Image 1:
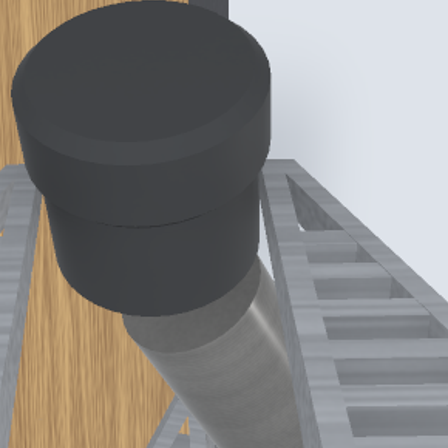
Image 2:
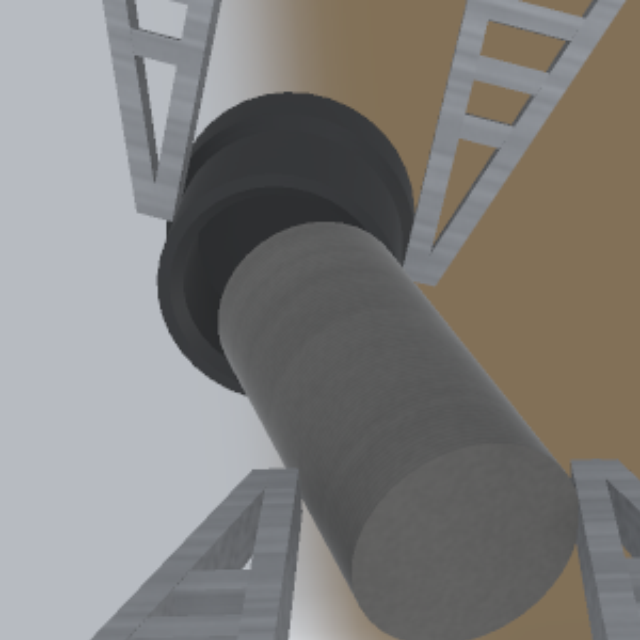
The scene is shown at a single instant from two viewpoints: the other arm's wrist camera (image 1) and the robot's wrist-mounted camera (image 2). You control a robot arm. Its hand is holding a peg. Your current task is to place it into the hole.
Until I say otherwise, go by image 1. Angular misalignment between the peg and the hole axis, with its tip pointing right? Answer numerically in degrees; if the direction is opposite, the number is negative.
-21
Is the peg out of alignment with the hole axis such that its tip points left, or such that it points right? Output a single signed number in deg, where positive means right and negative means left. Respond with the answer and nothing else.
-21
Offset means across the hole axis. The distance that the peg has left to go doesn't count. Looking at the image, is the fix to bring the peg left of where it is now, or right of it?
The fix is to bring it left.
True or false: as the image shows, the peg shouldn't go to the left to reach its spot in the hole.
False
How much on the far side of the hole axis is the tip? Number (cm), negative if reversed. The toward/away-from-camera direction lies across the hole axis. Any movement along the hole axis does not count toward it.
-0.2
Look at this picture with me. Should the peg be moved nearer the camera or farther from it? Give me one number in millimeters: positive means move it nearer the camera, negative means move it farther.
-2 mm
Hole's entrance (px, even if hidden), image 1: (156,237)
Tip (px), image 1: (189,288)
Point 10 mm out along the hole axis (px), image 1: (161,285)
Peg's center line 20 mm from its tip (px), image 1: (242,366)
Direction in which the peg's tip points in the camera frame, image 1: [-0.44, -0.65, -0.62]
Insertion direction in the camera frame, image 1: [-0.09, -0.72, -0.68]
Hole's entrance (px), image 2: (279,292)
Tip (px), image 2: (313,312)
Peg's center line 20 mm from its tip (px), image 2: (373,404)
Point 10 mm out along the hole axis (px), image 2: (272,328)
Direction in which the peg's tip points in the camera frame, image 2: [-0.36, -0.55, 0.75]
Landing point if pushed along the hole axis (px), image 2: (317,282)
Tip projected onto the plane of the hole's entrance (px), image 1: (186,247)
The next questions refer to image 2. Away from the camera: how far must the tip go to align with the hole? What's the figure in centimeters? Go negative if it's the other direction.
0.2
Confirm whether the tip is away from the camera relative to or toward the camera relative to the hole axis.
Toward
